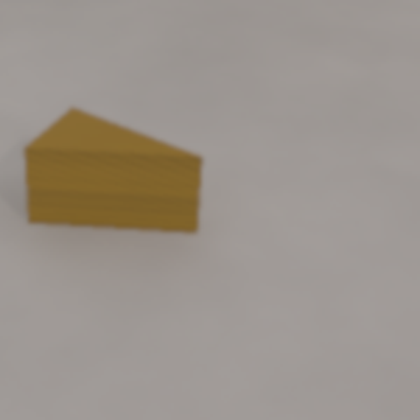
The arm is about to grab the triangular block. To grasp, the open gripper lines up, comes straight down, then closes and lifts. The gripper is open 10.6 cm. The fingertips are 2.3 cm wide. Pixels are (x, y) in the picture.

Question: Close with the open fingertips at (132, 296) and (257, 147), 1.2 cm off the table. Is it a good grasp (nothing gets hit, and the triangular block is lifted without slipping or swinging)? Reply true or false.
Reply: true
